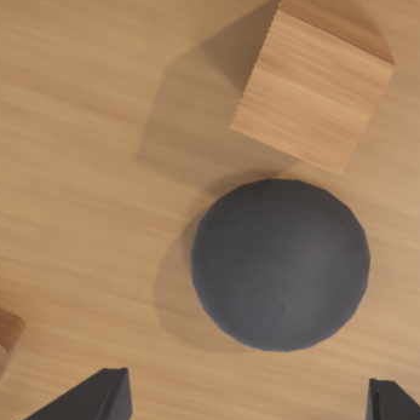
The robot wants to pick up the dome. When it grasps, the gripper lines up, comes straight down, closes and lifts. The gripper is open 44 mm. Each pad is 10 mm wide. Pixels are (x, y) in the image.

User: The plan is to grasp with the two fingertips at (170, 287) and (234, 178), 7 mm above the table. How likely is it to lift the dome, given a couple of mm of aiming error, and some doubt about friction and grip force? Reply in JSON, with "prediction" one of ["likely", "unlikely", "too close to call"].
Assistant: {"prediction": "unlikely"}
